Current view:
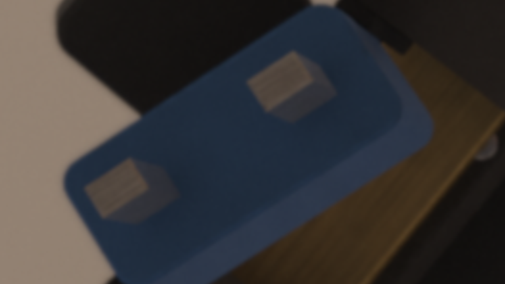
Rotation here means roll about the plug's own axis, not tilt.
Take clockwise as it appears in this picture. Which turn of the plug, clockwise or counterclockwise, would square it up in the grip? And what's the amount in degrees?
counterclockwise, 18°
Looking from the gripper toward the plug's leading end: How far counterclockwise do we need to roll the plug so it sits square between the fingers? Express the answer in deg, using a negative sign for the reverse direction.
-18
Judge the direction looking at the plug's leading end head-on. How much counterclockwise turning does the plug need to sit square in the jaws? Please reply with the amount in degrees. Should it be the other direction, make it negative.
+18
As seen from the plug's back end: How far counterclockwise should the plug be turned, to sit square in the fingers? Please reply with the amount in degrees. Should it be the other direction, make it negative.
-18
